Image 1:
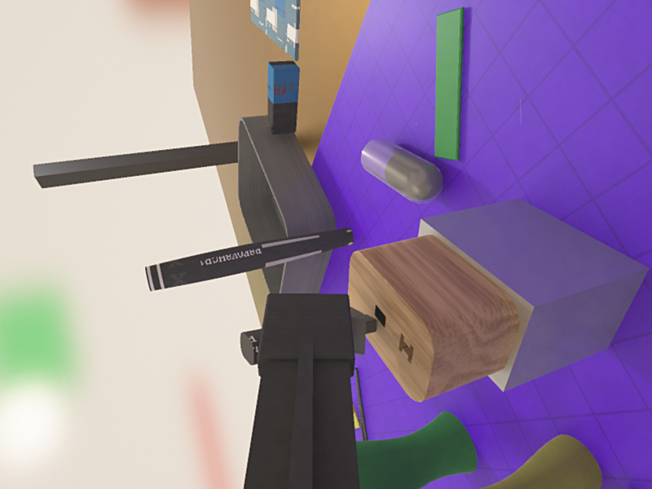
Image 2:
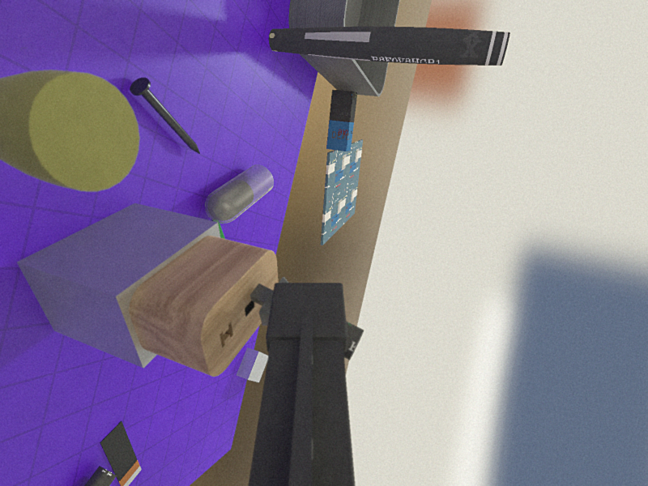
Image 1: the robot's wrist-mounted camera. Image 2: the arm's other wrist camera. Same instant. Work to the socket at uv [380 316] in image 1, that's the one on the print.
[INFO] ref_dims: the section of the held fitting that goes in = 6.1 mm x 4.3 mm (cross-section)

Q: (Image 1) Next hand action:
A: Tilt the held fitting's back end 4° toward the bottom of the picture and 11° away from the viewer, pivoting on its tip. Turn it 19° clockwise, as seen from its back end. Shift the held fitting 1.2 mm toward the top of the picture and 6.2 mm toward the viewer. Then push it straight in.

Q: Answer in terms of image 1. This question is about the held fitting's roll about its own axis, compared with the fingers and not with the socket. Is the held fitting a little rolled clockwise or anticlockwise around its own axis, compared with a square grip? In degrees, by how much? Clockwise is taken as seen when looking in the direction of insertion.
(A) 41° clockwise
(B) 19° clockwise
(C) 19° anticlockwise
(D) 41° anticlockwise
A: C

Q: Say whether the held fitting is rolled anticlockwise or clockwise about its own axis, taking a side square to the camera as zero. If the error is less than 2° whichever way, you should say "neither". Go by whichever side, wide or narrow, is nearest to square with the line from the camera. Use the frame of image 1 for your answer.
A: Clockwise
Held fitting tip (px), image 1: (371, 322)
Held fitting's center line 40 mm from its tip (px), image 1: (254, 346)
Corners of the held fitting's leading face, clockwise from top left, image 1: (366, 313), (377, 319), (376, 332), (365, 325)
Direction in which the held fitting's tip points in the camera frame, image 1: [0.87, -0.08, 0.49]
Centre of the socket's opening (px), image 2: (249, 307)
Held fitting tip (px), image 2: (255, 291)
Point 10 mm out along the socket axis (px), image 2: (273, 314)
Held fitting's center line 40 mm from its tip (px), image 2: (350, 341)
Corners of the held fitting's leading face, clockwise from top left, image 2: (259, 282), (260, 288), (251, 300), (249, 295)
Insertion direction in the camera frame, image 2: [-0.93, -0.21, 0.31]
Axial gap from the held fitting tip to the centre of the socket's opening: 0.8 mm
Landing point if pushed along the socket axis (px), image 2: (253, 291)
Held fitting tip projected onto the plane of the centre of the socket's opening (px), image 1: (373, 322)
